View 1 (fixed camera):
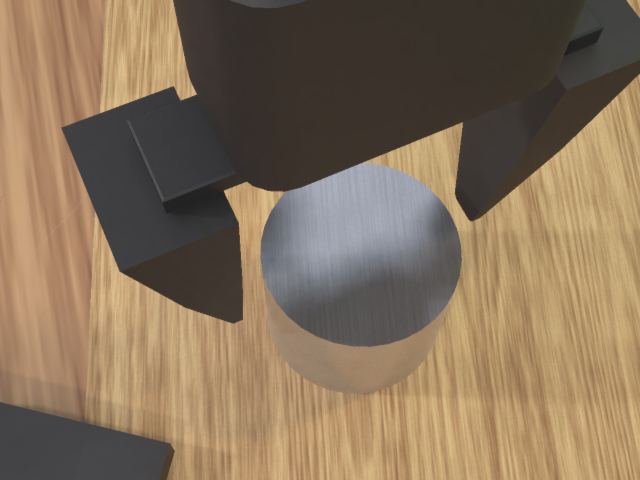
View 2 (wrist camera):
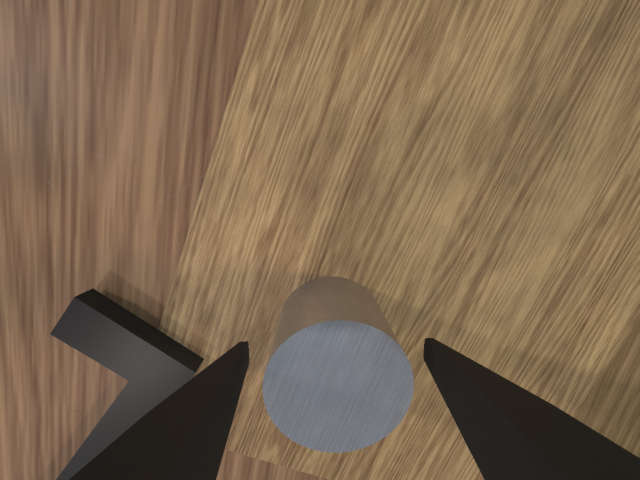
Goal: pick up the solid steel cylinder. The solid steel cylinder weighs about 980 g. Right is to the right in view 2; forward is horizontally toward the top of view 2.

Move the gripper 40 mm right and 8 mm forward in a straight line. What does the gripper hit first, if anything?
The solid steel cylinder
